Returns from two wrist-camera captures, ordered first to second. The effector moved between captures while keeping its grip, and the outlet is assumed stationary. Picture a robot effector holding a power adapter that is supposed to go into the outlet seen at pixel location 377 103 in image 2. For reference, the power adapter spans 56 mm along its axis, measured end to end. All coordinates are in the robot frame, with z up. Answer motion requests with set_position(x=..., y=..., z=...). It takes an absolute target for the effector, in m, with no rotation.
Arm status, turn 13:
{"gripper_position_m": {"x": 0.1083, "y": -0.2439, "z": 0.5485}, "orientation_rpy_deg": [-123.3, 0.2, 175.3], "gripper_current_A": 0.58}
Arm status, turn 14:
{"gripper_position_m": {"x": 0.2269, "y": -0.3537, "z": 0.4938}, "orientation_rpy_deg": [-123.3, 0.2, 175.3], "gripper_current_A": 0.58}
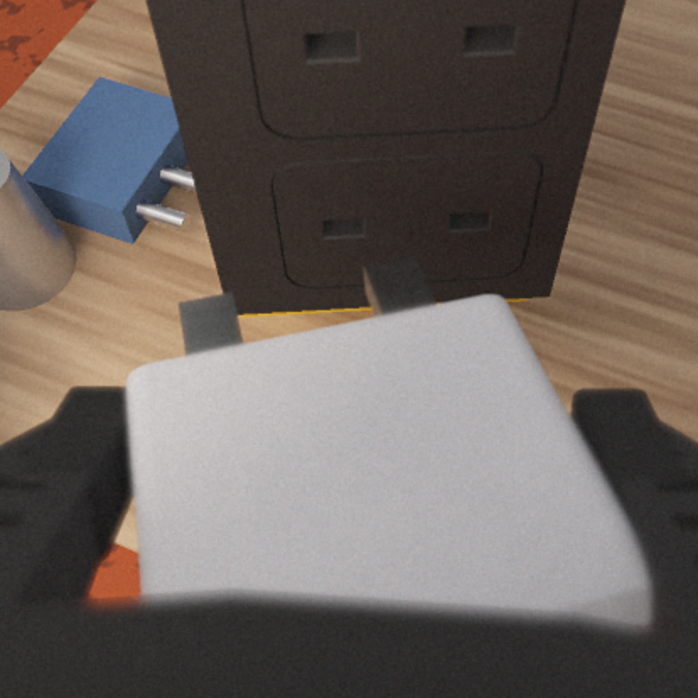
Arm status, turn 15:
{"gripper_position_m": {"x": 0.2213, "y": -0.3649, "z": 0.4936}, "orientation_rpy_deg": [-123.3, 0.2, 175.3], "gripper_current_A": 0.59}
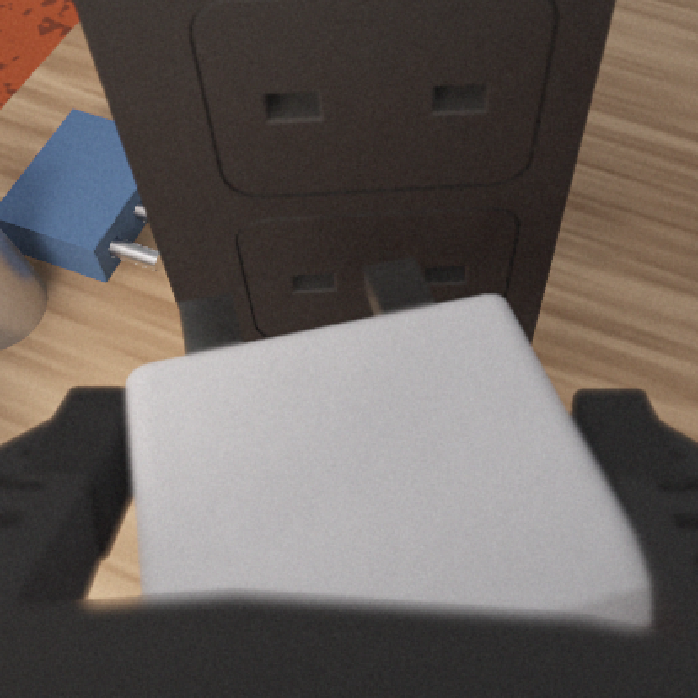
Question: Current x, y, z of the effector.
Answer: {"x": 0.2213, "y": -0.3649, "z": 0.4936}

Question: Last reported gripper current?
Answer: 0.59 A
